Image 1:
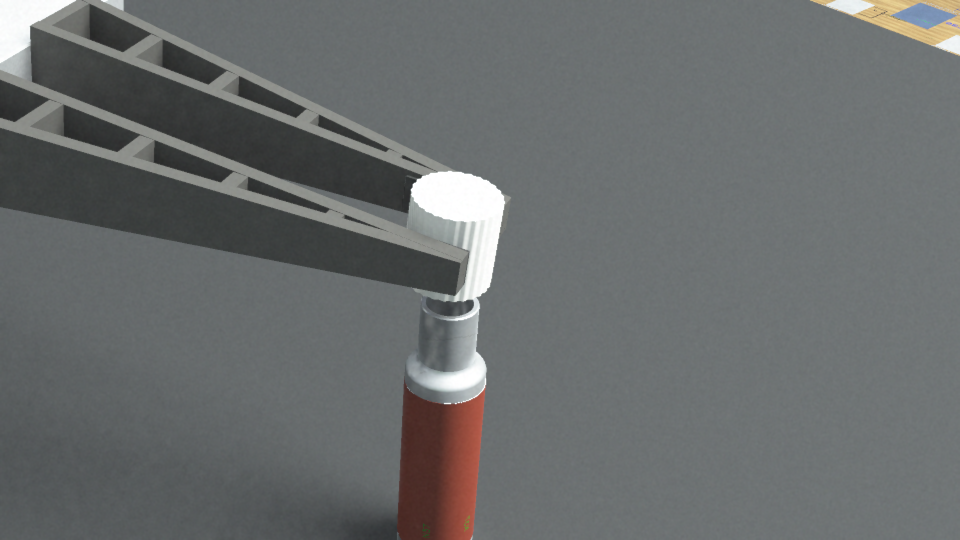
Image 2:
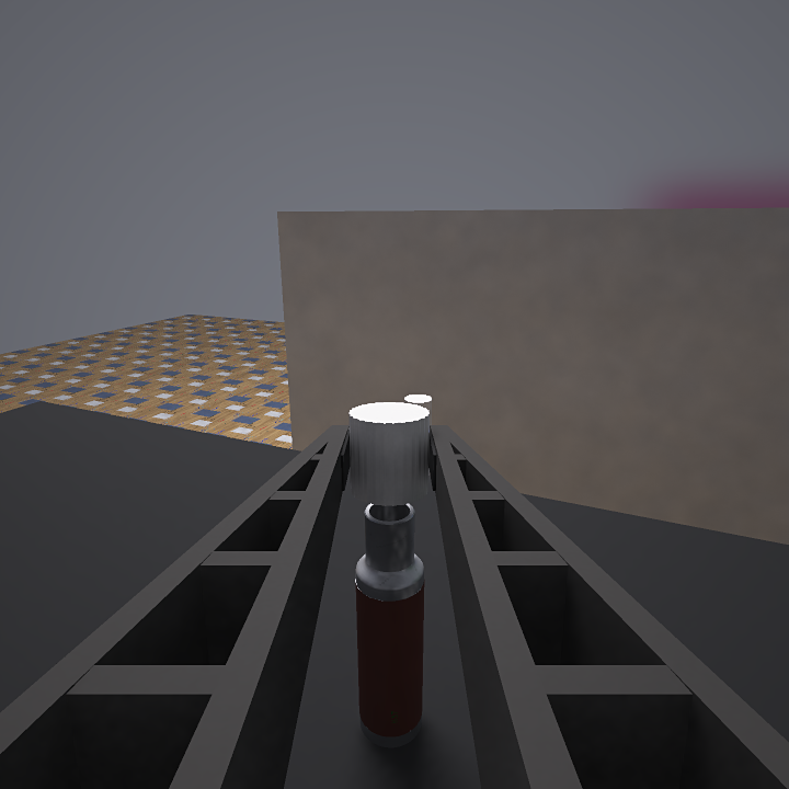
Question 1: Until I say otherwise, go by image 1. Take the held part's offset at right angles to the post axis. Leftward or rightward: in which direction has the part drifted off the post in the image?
Leftward
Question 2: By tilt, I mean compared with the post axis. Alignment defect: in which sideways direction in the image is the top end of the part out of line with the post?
Right
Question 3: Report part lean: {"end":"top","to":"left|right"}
{"end":"top","to":"right"}
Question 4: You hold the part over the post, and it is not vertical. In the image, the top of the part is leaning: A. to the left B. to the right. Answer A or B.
B
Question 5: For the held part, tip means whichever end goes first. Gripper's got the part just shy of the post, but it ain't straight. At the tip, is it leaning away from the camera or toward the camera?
Away
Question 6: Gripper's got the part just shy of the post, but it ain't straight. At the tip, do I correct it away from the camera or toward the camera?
Toward
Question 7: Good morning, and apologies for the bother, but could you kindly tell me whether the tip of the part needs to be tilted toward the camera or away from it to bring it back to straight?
Toward
